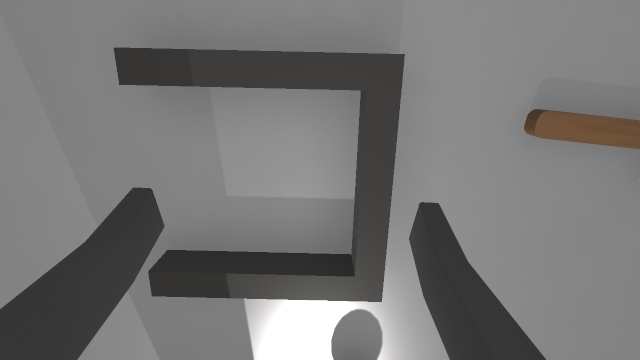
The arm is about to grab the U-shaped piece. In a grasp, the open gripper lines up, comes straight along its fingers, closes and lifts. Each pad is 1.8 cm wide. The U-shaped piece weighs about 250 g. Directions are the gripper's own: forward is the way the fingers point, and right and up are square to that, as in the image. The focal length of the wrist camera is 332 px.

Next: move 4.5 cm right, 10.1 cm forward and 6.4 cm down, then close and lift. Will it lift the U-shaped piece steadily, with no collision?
Yes.

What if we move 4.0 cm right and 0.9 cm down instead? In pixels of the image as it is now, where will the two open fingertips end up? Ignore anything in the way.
[278, 233] and [520, 245]

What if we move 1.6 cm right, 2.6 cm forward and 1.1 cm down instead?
[228, 188] and [434, 198]

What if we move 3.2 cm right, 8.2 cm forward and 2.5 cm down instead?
[282, 147] and [431, 155]

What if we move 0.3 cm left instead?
[149, 208] and [404, 221]
